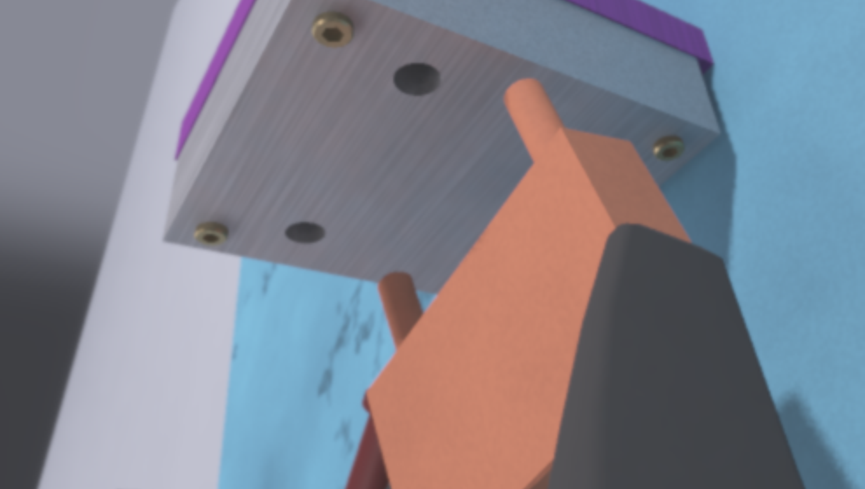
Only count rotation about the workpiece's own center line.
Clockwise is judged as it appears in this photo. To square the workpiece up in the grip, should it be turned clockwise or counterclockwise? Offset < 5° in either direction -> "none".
counterclockwise
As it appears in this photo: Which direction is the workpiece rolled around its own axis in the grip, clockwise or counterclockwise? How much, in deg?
8° clockwise
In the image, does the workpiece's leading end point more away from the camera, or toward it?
away
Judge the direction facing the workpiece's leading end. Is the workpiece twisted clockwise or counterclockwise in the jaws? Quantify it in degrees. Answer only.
8° counterclockwise
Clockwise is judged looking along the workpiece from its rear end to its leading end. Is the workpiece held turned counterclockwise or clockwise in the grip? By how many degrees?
8° clockwise
